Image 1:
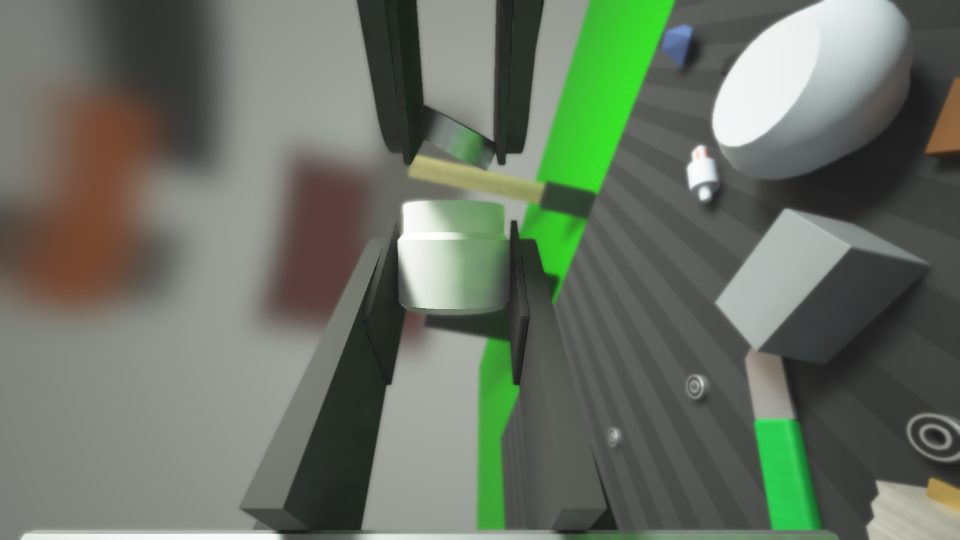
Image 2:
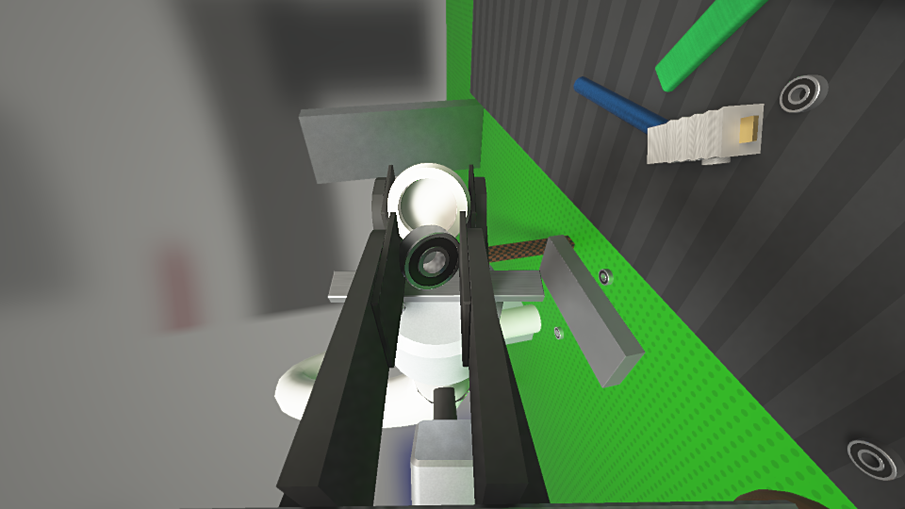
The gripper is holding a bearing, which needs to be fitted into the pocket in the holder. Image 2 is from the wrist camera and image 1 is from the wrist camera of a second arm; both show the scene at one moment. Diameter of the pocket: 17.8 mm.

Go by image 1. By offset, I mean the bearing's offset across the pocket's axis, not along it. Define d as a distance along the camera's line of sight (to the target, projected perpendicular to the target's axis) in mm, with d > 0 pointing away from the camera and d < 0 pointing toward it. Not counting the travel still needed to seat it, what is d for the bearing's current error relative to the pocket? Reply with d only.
-11

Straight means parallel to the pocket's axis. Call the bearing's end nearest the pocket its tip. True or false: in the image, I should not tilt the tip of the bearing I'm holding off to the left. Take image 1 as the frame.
True

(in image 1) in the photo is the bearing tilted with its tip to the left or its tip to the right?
left

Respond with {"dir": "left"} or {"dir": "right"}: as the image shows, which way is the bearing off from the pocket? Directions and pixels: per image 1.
{"dir": "left"}

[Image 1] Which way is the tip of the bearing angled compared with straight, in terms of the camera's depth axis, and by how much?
Away from the camera, 18°
